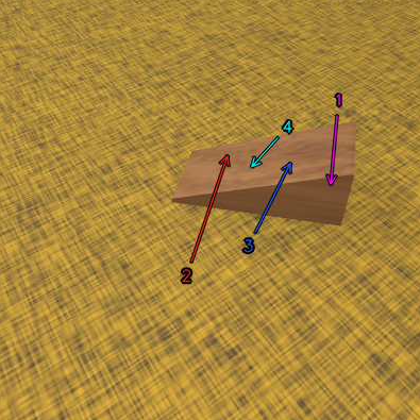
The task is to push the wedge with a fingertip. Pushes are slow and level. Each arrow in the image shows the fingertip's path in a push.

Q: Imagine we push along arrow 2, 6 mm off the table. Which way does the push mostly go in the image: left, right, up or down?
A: up

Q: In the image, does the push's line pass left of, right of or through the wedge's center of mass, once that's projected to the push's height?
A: Left of it

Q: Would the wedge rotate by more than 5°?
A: Yes.
